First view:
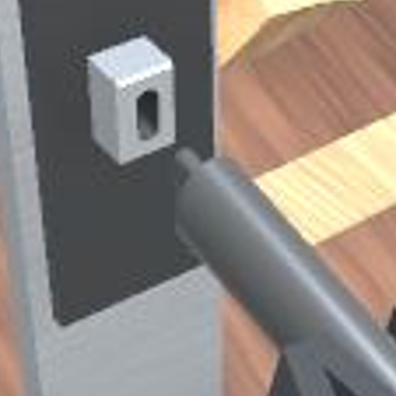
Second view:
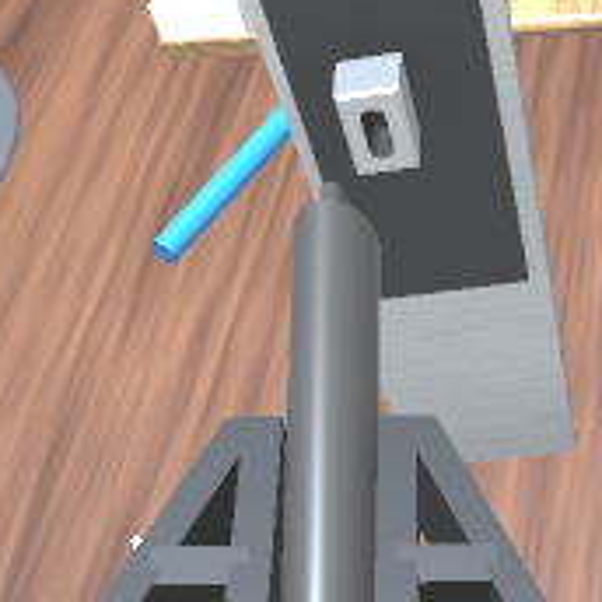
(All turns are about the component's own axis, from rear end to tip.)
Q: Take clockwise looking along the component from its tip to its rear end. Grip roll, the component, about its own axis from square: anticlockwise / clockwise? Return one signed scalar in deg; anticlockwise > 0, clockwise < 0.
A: -13
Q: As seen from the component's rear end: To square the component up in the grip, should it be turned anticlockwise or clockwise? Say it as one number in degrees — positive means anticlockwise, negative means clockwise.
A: -13
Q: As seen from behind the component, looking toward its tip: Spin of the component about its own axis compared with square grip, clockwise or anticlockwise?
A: anticlockwise
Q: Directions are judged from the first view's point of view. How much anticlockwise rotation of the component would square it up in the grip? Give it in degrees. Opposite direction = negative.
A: -13
